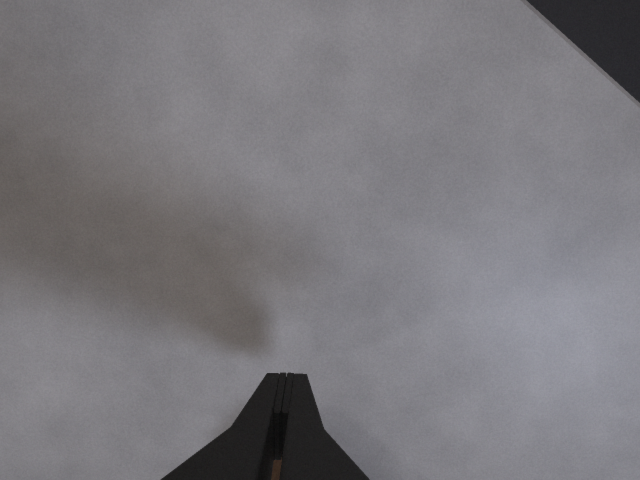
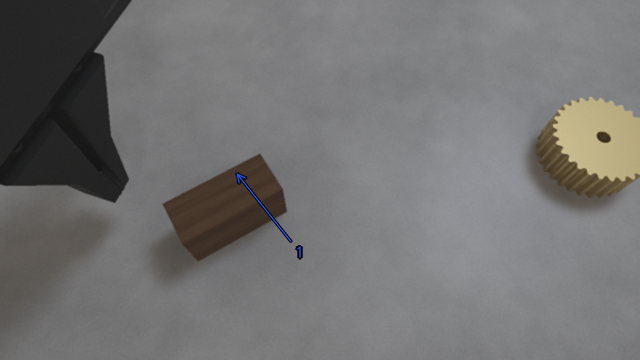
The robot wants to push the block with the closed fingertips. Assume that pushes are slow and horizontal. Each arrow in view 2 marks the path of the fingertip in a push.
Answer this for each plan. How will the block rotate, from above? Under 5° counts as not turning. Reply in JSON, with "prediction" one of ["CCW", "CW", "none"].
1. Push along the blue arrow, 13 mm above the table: {"prediction": "CCW"}
